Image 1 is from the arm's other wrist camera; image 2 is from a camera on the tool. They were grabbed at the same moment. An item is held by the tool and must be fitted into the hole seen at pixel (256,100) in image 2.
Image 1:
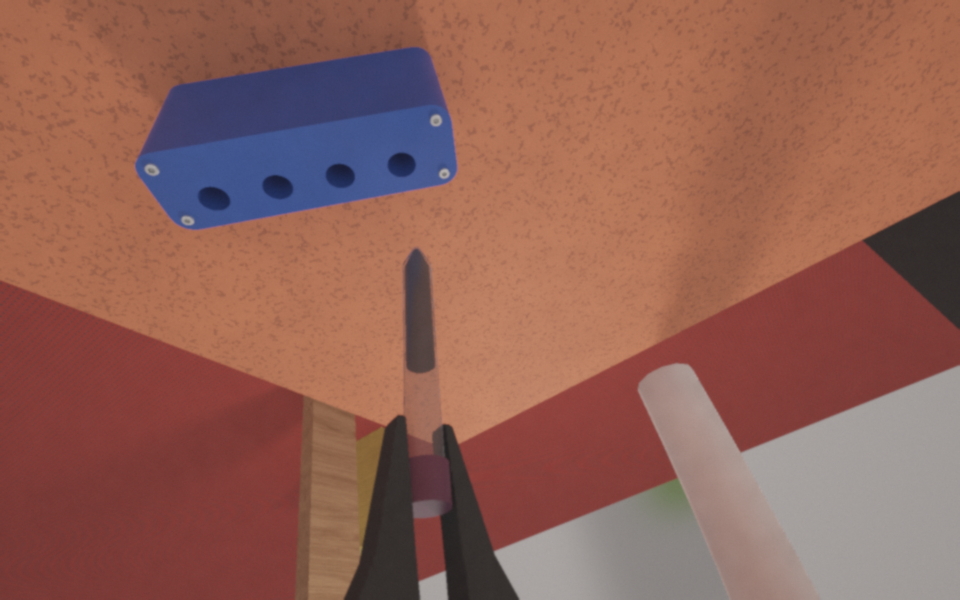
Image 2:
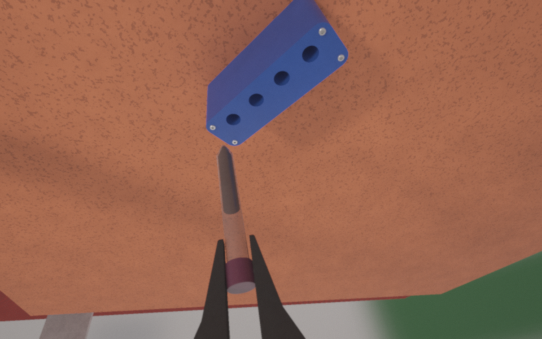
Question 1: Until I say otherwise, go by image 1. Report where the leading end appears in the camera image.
(416, 248)

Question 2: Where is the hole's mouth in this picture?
(340, 176)

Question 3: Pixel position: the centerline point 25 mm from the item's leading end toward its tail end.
(418, 304)

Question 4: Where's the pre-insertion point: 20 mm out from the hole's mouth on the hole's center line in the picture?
(341, 210)

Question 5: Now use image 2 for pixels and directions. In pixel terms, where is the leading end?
(223, 146)

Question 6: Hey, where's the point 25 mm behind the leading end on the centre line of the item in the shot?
(227, 176)

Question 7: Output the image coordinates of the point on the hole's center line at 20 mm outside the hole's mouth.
(259, 118)

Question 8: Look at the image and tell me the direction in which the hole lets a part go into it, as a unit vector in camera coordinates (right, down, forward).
[-0.13, -0.76, 0.64]

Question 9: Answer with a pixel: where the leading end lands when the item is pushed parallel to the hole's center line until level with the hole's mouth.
(222, 111)

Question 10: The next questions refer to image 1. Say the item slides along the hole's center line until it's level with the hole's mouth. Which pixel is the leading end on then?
(405, 188)

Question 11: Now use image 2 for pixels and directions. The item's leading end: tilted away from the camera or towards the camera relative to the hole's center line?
Away

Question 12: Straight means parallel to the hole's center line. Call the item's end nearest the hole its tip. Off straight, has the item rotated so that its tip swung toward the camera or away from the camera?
Away from the camera

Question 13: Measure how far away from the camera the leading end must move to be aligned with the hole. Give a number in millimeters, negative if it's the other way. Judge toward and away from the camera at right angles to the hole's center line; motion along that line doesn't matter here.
-7

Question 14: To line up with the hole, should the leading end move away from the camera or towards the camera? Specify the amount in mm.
7 mm towards

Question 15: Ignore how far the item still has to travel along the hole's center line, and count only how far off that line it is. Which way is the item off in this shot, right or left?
It's off to the left.

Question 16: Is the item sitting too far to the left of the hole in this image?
Yes
